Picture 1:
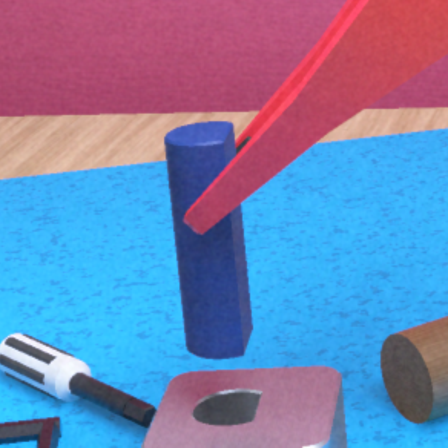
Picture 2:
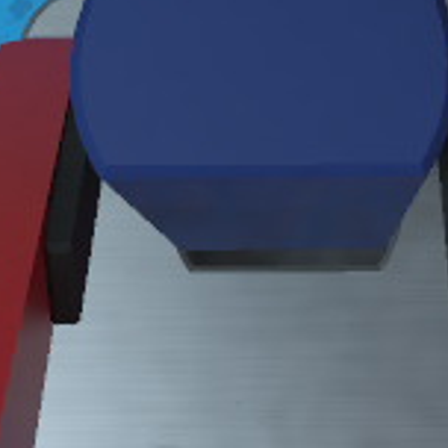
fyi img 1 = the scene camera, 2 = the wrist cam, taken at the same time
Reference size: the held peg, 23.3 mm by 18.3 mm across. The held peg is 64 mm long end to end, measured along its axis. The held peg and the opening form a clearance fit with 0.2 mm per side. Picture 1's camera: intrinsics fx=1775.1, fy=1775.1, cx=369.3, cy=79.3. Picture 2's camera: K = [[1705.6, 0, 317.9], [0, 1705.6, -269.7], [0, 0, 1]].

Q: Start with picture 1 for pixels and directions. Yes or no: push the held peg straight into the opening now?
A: Yes. It's lined up and straight, so slide it straight in.
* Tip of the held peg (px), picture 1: (226, 344)
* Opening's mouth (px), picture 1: (232, 407)
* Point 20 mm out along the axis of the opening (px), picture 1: (226, 343)
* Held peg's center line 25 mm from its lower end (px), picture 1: (218, 263)
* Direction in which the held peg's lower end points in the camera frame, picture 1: [0.07, 0.97, 0.24]
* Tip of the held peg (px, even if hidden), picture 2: (282, 176)
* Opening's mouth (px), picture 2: (285, 197)
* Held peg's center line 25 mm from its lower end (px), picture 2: (276, 144)
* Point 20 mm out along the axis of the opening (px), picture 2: (281, 177)
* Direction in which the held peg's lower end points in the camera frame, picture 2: [0.00, 0.35, 0.94]
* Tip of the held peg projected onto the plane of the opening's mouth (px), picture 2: (286, 196)
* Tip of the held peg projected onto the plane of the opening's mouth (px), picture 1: (232, 406)
